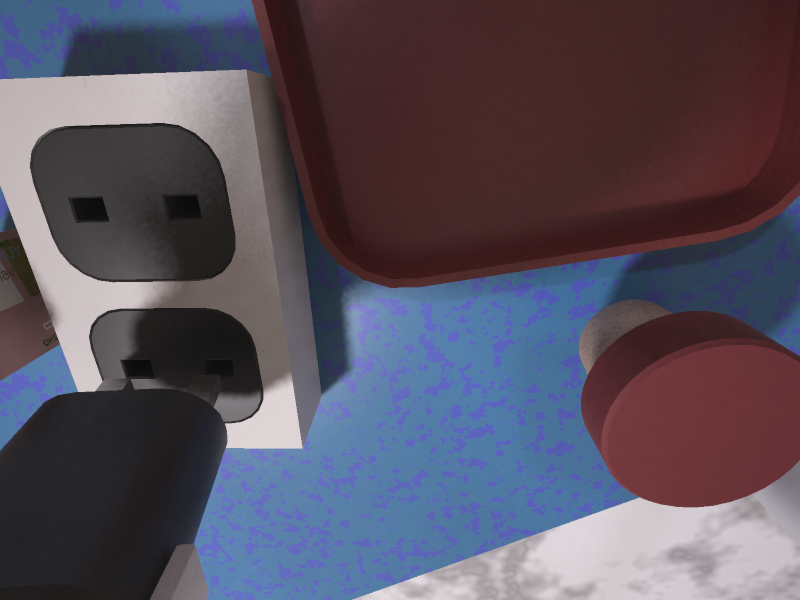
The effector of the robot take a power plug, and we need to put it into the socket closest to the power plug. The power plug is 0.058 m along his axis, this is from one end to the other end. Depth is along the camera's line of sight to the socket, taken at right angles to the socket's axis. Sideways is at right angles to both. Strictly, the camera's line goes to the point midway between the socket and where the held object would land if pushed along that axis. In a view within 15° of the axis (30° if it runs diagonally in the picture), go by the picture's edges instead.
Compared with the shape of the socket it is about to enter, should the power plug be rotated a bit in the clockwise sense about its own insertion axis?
No

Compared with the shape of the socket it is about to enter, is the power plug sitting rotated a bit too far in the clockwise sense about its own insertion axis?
Yes

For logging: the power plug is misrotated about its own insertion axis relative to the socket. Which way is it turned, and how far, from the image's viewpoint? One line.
clockwise 2 degrees

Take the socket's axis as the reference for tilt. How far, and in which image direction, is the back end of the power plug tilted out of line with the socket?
10° to the right

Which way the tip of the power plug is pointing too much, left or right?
It points too much to the left.

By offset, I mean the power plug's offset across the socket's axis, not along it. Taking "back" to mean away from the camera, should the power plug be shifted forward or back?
forward
